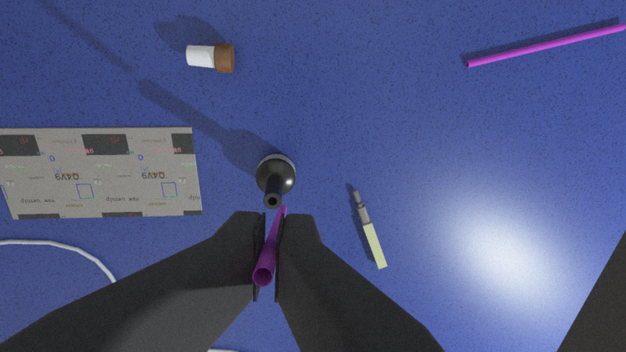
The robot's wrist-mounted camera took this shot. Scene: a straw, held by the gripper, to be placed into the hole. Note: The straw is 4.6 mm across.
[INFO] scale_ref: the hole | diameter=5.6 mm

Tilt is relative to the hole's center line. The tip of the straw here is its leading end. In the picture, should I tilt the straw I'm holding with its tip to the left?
Yes
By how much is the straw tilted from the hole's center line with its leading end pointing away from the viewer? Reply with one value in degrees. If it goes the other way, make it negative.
18.3
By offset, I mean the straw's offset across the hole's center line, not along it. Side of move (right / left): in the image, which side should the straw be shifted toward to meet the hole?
Left
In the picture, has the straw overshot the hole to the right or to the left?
It has overshot to the right.
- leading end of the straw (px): [282, 208]
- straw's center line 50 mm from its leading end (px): [277, 226]
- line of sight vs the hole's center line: 25.5 degrees
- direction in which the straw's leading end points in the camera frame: [-0.05, -0.04, 1.00]
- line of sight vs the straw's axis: 8.6 degrees
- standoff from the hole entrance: 8.7 mm
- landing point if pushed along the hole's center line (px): [283, 202]
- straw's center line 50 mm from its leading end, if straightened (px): [279, 262]
